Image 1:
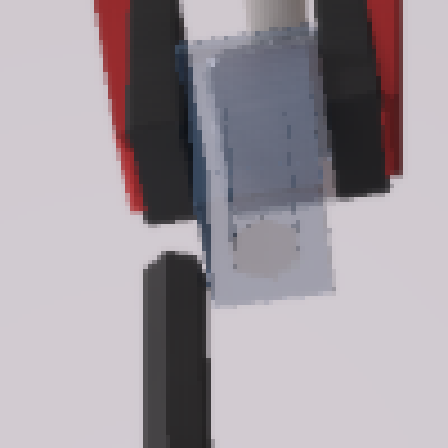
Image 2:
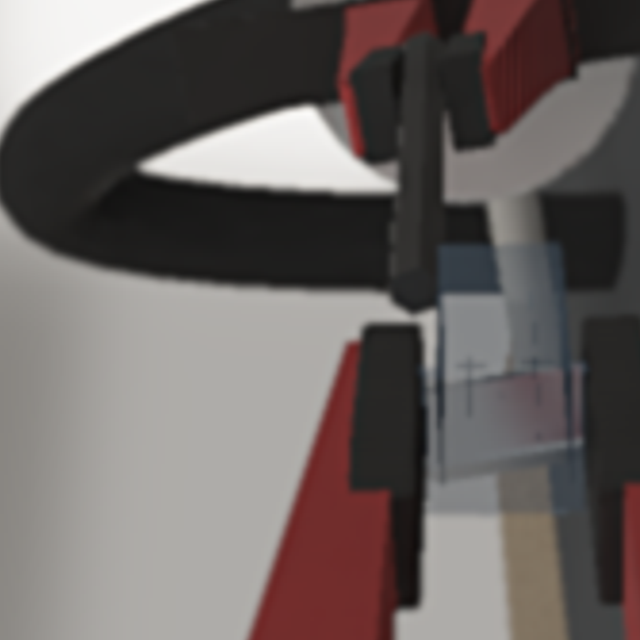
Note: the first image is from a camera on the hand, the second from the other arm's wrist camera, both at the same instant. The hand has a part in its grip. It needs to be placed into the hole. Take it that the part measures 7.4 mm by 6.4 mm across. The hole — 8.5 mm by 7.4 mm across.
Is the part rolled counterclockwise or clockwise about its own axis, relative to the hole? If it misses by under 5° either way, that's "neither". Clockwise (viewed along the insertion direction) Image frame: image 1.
Counterclockwise
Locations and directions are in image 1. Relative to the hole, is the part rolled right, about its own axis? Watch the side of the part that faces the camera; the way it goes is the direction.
No
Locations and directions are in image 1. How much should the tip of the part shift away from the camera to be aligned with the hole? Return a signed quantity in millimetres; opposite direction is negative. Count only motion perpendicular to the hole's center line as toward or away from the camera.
-1.3
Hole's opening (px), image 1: (266, 250)
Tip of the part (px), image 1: (175, 274)
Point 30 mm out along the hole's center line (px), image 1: (279, 429)
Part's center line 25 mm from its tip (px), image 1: (177, 426)
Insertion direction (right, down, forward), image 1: [-0.01, -0.73, 0.68]
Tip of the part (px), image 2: (416, 292)
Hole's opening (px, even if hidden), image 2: (501, 298)
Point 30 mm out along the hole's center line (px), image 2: (498, 188)
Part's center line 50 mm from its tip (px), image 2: (421, 117)
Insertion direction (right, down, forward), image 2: [0.00, 0.52, -0.86]
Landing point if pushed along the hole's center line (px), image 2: (415, 299)
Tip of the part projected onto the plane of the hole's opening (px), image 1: (175, 264)
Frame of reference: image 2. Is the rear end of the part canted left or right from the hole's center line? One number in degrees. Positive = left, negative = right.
1
